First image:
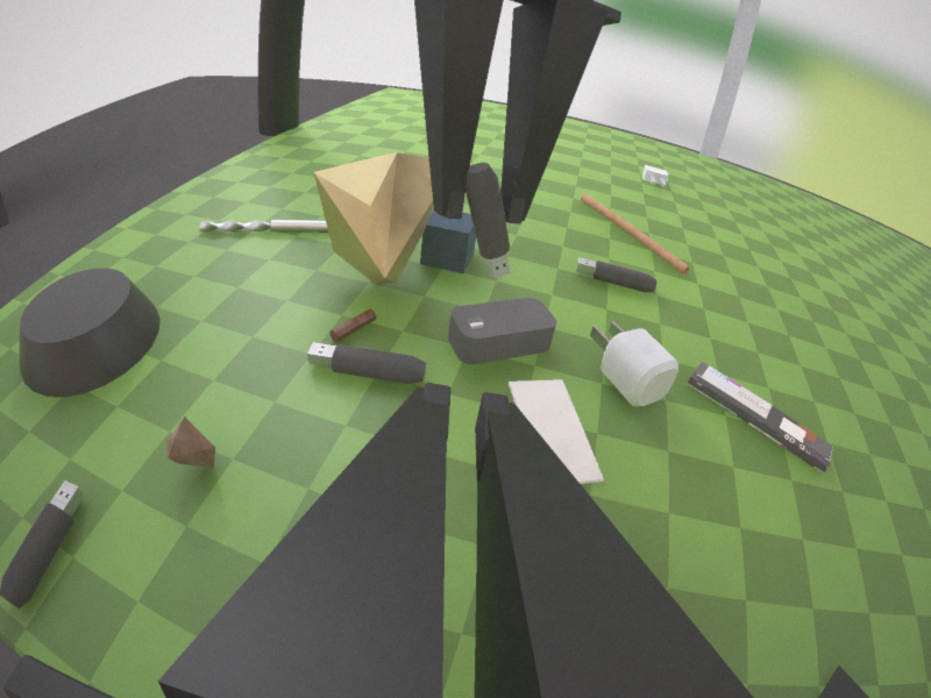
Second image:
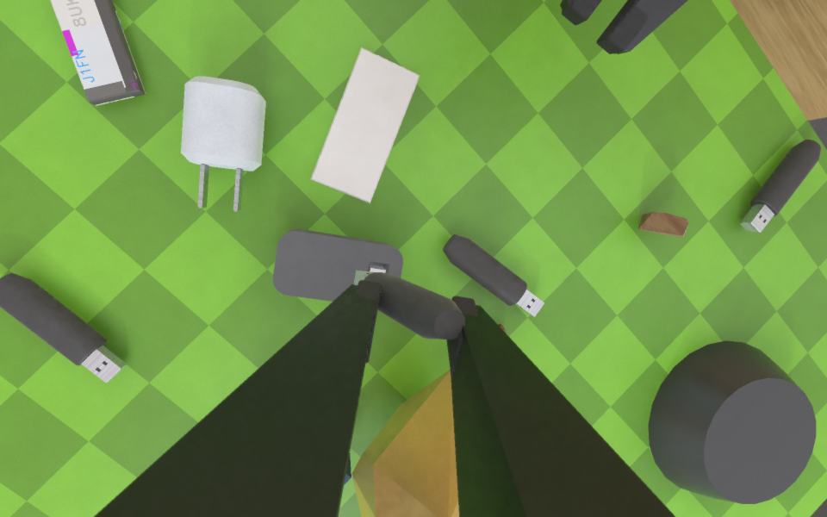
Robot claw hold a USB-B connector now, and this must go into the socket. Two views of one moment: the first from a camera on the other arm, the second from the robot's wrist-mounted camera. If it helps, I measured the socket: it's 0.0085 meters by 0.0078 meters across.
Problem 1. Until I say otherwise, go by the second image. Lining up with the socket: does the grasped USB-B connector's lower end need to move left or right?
right

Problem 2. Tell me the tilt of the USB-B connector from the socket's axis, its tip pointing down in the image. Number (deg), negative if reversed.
-3

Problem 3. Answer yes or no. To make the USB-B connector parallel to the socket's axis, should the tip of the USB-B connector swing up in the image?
no

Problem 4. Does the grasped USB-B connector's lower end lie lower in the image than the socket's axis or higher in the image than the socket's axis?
higher

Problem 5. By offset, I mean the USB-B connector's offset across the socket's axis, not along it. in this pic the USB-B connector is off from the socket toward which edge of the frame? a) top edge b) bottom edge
a

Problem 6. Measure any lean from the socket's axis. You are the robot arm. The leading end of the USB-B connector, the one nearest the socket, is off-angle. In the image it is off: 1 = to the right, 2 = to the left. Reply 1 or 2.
2

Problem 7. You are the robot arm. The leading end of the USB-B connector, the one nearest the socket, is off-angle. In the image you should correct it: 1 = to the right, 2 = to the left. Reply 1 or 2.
1
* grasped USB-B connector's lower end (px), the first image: [499, 272]
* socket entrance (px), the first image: [476, 322]
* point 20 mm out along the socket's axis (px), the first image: [482, 287]
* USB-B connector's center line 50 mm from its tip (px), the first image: [479, 174]
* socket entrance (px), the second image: [378, 272]
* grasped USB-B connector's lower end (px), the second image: [364, 281]
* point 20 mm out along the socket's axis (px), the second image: [383, 280]
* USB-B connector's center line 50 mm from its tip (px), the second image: [442, 320]
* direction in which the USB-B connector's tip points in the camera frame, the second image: [-0.49, -0.15, 0.86]
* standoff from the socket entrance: 27.2 mm
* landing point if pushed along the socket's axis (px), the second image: [360, 270]
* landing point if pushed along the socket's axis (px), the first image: [490, 320]

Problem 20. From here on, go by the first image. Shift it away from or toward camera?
Toward

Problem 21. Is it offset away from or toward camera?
Away
